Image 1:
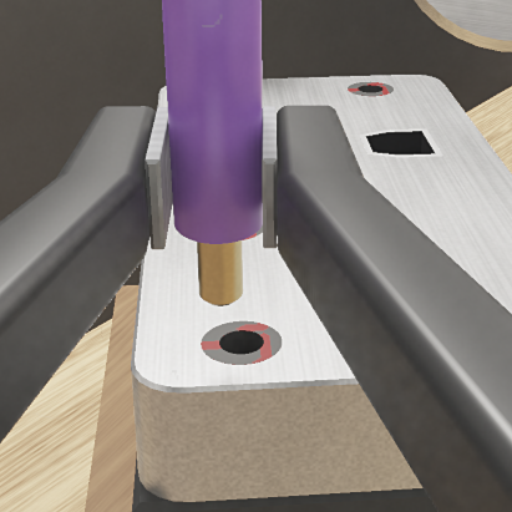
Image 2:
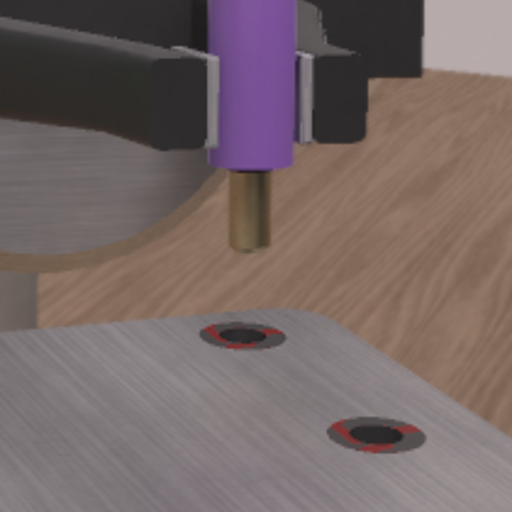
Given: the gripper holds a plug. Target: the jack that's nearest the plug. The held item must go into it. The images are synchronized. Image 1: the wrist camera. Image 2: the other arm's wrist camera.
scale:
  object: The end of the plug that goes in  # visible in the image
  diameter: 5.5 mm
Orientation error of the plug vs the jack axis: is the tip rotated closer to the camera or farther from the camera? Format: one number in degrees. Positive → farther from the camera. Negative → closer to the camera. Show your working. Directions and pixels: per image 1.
Tip at (221, 297)
30 mm back along its center line: (214, 72)
If it were straight, that would be at (213, 65)
The difference has a component of 6.6 px closer to the camera
At about 2.55 px/mm, that's 6.6 / 2.55 = 2.6 mm
Its rear end leans asin(2.6 / 30) = 5° that way, so its tip points farther from the camera
Answer: 5
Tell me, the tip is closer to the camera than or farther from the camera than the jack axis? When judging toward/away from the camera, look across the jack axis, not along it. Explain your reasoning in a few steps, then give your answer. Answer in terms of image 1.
Image 1: tip at (221, 297), jack at (241, 342)
Image 2: tip at (249, 250), jack at (242, 336)
Let g be the gap along the axis, d the offset away from image 1's camera, and s the offset to the right in image 1
s ≈ -2.4 mm
In image 1 it looks 5.6 mm out along the axis: 0.85 g + 0.53 d + 0.01 s = 5.6
In image 2 it looks 10.7 mm out along the axis: 0.95 g - 0.28 d - 0.13 s = 10.7
Solving: g = 9.5 mm, d = -4.7 mm
Answer: Closer
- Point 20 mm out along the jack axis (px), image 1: (238, 204)
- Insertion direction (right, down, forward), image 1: [0.01, 0.93, 0.36]
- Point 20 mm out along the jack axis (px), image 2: (250, 178)
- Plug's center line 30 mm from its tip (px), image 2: (252, 8)
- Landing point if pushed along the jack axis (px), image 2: (245, 323)
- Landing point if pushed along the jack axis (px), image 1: (223, 363)
